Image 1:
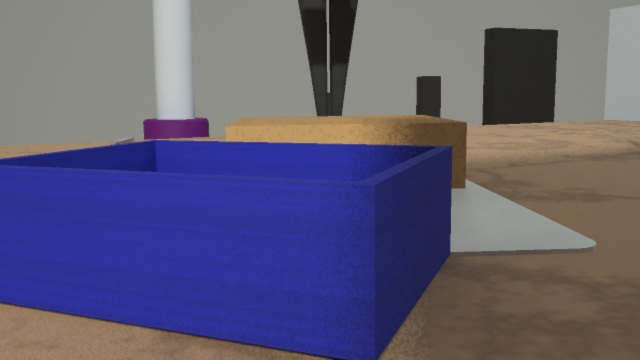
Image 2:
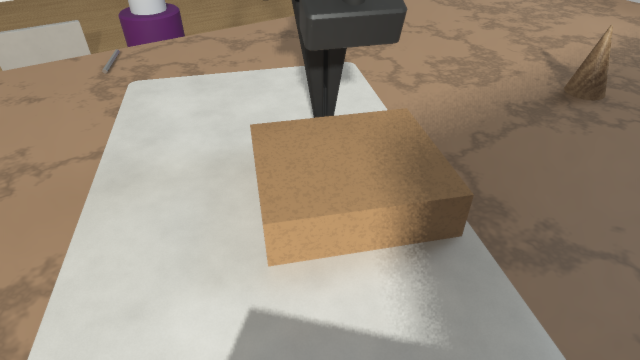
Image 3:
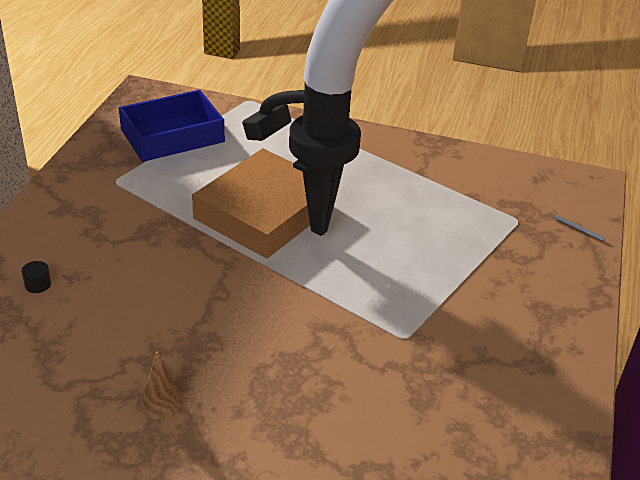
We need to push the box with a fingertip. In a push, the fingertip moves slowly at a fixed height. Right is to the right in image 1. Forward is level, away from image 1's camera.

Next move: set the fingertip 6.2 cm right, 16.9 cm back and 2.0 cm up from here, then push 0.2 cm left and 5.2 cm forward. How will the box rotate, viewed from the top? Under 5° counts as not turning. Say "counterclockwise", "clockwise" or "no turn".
counterclockwise
